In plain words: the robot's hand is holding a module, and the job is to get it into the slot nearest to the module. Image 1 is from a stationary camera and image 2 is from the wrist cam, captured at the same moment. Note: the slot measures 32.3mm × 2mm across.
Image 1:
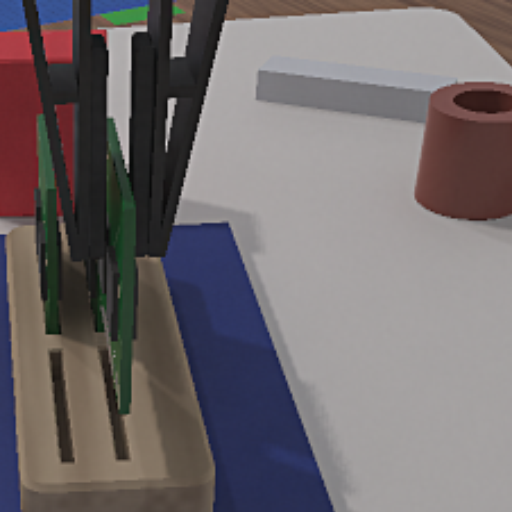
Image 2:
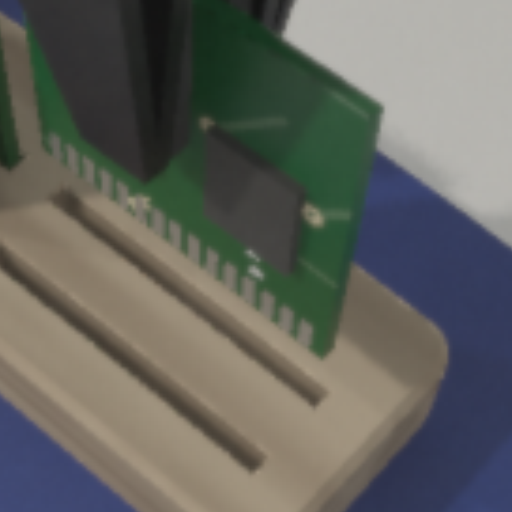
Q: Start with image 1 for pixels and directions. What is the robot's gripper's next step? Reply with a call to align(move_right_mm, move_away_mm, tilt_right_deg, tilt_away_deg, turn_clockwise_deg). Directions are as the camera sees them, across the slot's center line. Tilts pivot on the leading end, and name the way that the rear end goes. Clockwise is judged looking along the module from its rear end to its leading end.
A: align(0.0, -0.2, 0, 0, 0)
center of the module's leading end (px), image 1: (114, 358)
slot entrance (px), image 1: (114, 399)
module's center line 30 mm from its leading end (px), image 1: (118, 171)
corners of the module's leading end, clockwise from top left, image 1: (100, 308), (110, 307), (130, 415), (119, 415)
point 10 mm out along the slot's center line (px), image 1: (115, 343)
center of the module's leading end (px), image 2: (182, 244)
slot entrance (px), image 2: (184, 289)
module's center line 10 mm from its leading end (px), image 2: (182, 175)
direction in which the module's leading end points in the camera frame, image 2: [0.01, 0.33, 0.95]
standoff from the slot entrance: 0.0073 m
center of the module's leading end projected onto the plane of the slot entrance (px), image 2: (182, 288)
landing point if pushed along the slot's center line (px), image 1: (114, 398)
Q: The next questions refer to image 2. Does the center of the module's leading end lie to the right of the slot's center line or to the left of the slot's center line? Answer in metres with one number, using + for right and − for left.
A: -0.0002
